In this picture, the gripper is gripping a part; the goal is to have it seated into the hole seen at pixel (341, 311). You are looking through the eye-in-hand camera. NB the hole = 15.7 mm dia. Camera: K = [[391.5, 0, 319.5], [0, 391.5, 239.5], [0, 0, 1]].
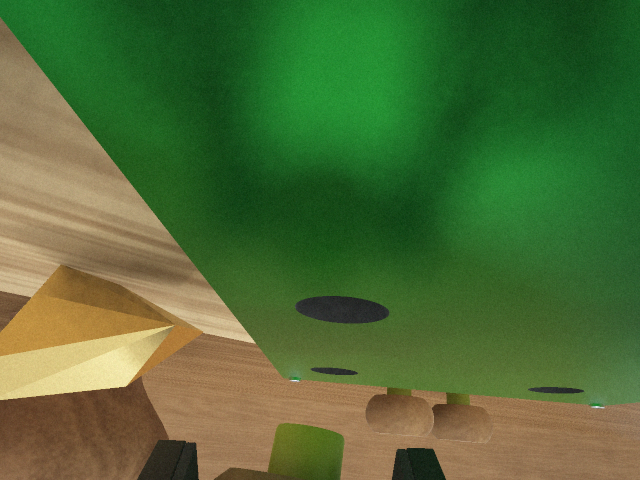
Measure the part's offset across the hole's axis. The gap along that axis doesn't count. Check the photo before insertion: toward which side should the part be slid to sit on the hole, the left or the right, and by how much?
The right, 4.1 mm
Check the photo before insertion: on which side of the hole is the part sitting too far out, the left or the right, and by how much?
The left, 4.1 mm
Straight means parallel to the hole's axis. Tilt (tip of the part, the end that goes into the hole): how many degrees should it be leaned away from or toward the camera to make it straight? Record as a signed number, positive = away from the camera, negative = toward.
-8°
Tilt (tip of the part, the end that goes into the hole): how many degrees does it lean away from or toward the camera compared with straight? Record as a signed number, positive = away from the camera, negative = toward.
8°
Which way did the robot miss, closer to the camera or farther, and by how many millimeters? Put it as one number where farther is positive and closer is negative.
+34.0 mm
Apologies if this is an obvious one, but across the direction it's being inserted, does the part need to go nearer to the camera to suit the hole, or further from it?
nearer
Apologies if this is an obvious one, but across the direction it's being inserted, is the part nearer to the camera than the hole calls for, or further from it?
further
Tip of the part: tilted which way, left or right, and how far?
4° to the right
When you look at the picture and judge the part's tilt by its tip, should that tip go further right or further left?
The tip should go further left.
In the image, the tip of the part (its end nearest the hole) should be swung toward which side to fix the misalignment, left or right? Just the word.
left
